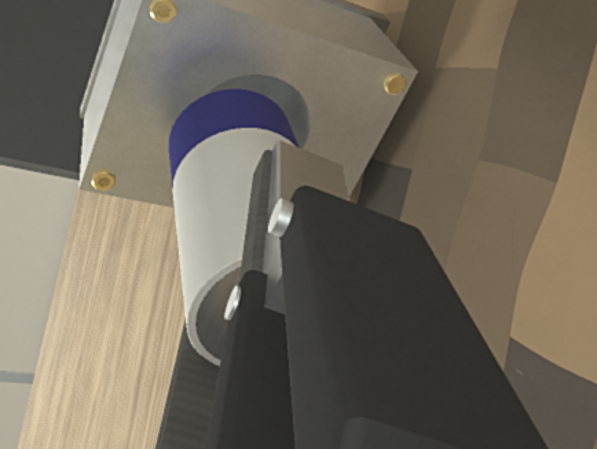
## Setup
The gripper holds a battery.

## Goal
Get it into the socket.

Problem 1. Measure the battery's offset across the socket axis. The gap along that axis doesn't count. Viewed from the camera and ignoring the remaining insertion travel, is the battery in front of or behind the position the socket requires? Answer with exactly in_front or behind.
in_front

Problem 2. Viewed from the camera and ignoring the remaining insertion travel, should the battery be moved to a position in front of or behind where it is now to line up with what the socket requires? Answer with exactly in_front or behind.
behind

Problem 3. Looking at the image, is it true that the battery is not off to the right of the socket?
Yes
